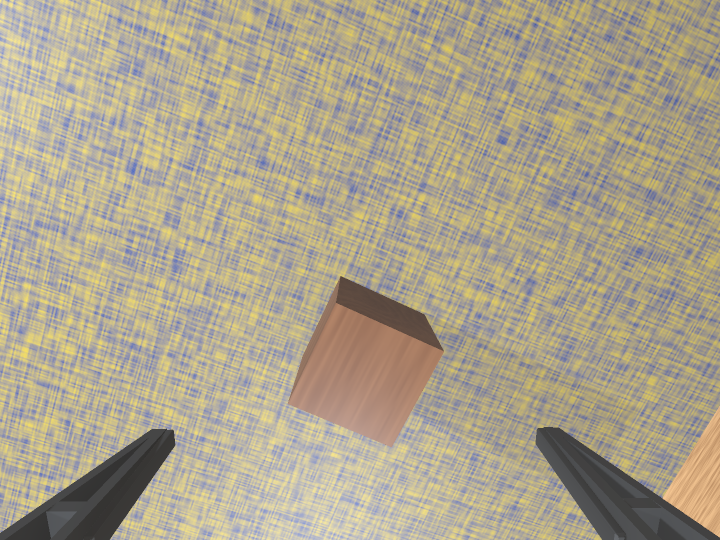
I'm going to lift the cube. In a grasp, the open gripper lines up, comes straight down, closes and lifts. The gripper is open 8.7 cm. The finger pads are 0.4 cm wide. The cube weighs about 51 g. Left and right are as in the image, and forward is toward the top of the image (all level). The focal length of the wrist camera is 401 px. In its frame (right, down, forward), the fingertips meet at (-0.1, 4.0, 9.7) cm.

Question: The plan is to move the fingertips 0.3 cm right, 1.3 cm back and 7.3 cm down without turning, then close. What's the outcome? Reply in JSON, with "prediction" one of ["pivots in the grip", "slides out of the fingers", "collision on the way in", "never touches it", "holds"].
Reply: {"prediction": "holds"}

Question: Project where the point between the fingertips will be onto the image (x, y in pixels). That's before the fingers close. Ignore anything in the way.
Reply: (362, 359)

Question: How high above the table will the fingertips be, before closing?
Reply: 2.3 cm

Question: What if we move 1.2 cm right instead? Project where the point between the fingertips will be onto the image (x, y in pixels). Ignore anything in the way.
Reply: (406, 435)

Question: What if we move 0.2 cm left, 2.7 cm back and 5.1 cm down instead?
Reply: (350, 418)
